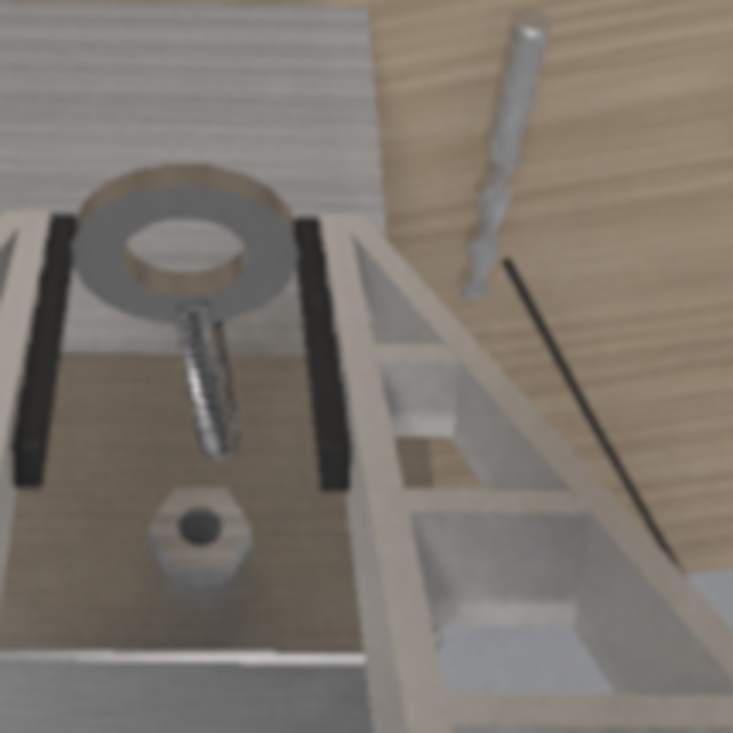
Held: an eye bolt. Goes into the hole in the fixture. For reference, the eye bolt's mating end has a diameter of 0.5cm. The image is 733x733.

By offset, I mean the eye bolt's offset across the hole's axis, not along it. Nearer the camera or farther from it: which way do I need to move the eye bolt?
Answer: Nearer the camera.
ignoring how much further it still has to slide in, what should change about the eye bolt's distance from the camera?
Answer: make it closer
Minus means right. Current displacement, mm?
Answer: -1.9 mm
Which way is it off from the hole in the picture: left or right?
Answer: Right
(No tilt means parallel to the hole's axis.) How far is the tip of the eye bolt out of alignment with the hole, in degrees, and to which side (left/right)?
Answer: 7 degrees, right
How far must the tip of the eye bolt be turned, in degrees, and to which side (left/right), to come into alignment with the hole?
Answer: 7 degrees, left
